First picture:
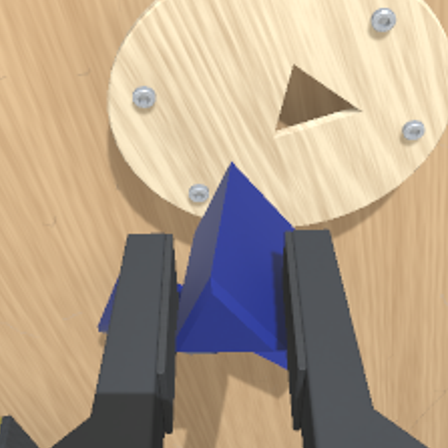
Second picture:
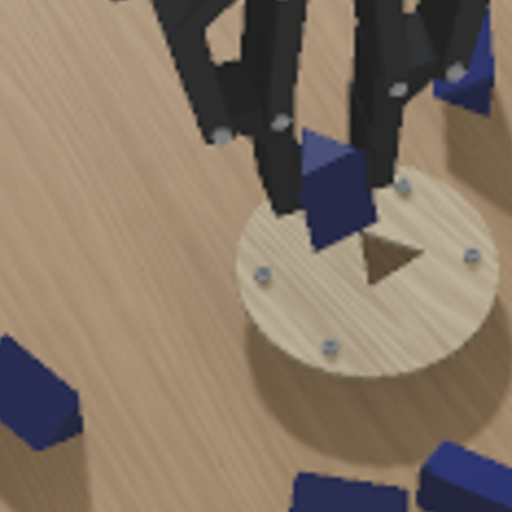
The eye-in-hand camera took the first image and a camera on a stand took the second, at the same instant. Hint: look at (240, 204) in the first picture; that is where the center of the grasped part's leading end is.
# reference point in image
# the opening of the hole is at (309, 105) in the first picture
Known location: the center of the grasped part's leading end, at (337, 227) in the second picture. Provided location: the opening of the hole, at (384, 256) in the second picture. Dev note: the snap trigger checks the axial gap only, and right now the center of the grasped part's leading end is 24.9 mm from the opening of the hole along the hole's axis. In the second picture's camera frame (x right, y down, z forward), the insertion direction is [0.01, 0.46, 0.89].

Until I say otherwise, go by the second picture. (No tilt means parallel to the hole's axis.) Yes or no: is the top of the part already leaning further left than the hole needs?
yes

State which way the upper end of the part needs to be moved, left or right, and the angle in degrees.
Right, 10 degrees

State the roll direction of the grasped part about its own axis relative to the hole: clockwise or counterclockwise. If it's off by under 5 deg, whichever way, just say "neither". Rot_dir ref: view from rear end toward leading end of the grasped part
clockwise

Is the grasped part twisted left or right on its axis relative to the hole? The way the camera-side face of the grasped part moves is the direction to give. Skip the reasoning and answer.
left

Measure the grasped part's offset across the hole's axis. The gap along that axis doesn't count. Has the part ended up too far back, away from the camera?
No

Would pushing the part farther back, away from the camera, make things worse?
No

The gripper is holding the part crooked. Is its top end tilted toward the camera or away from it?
away

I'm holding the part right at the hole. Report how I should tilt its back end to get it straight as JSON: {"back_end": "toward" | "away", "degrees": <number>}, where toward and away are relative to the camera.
{"back_end": "toward", "degrees": 2}

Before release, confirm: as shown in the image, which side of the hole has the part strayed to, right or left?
Left

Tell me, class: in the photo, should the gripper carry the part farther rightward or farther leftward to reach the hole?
It should carry it farther rightward.
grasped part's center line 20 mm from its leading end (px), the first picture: (229, 281)
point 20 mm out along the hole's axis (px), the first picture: (322, 169)
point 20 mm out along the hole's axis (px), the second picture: (388, 213)
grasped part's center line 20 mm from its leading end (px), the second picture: (326, 179)
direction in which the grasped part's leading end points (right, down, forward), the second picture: [0.18, 0.49, 0.85]
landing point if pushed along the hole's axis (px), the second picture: (334, 280)
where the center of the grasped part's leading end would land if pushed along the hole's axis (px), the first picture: (234, 121)

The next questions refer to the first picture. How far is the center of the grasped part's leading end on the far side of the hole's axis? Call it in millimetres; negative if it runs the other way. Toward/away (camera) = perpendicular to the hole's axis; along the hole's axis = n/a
1.6

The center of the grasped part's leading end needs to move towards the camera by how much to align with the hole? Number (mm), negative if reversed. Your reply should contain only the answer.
1.6
